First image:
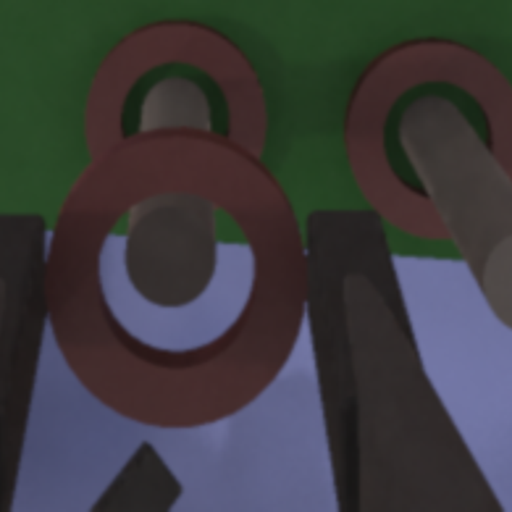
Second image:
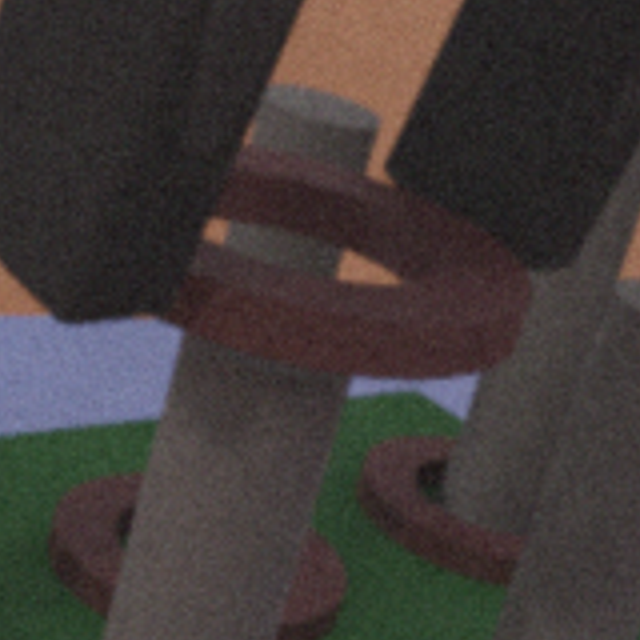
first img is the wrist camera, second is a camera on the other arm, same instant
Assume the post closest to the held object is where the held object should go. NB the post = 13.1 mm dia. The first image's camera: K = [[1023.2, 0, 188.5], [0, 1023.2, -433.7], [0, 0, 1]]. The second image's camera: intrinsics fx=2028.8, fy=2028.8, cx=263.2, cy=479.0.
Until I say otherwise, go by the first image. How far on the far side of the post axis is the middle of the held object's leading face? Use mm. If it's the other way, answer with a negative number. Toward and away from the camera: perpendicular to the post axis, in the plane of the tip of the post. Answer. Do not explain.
-1.2
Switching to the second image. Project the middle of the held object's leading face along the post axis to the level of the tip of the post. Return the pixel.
(269, 333)
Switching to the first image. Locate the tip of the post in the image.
(170, 256)
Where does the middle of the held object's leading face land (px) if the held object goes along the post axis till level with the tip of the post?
(177, 247)
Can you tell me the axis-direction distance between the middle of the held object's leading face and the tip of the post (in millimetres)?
4.6
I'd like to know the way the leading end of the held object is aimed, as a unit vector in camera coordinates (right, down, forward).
[0.00, 0.18, 0.98]
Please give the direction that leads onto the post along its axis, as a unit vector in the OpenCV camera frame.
[0.00, 0.18, 0.98]
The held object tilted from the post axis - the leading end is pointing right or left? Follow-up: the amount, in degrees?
0°
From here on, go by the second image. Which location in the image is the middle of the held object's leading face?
(285, 276)
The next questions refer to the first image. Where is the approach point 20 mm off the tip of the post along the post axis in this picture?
(167, 335)
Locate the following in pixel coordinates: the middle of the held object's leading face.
(176, 263)
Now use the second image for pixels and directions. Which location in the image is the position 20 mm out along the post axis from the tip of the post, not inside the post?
(342, 82)
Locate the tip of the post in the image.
(271, 340)
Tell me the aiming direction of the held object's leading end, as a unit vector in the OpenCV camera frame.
[-0.24, 0.88, 0.41]
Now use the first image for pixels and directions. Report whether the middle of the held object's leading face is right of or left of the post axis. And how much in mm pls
0.9 mm right
